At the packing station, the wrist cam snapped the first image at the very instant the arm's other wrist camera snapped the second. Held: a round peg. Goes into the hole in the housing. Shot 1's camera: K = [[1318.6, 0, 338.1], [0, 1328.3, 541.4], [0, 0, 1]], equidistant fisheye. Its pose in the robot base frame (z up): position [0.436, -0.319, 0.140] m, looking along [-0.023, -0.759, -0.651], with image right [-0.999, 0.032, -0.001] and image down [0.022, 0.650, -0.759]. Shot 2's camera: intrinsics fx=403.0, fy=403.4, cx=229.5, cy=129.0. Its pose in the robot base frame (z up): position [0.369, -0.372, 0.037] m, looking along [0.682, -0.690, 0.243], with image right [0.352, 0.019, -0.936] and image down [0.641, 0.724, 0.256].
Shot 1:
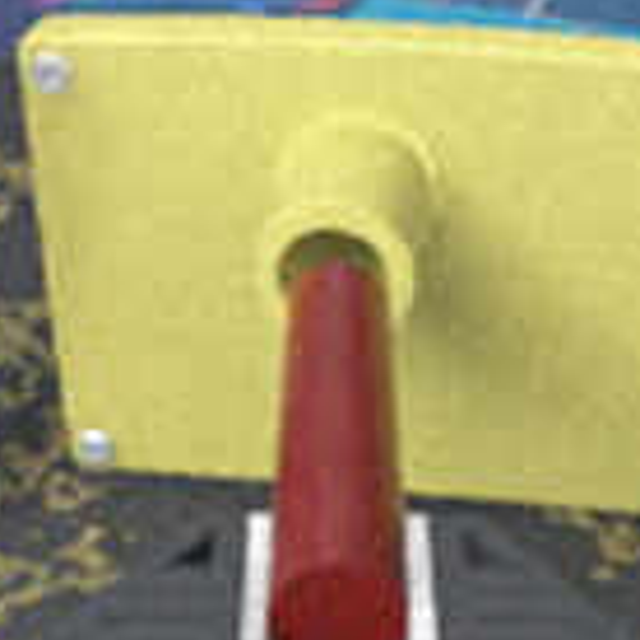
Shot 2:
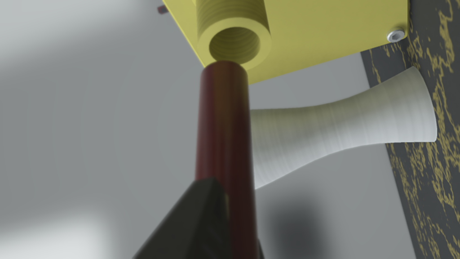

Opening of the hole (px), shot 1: (332, 278)
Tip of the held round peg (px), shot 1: (338, 309)
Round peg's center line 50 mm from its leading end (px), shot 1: (338, 594)
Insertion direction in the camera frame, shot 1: [0.14, -0.64, 0.75]
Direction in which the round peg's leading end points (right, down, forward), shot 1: [0.00, -0.64, 0.77]
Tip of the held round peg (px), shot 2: (224, 79)
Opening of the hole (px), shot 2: (234, 47)
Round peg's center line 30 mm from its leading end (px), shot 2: (224, 174)
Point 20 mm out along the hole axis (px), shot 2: (241, 102)
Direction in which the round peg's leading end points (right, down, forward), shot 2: [-0.01, -0.75, 0.66]
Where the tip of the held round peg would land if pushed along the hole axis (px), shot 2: (220, 44)
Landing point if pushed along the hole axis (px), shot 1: (352, 257)
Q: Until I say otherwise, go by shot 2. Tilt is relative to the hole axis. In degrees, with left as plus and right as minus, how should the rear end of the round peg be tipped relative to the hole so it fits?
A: -3°
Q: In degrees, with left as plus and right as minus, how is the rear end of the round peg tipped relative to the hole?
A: +3°
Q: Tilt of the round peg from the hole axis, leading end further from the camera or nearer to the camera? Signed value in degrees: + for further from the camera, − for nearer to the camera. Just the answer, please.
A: +7
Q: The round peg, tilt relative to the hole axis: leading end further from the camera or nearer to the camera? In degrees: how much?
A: Further, 7°
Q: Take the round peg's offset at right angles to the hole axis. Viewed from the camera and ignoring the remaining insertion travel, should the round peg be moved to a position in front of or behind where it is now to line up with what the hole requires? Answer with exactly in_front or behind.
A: behind
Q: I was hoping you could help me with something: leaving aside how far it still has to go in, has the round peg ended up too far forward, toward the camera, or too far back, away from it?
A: forward
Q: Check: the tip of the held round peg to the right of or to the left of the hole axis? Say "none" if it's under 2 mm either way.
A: Left
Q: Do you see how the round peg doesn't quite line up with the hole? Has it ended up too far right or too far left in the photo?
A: It's ended up too far left.
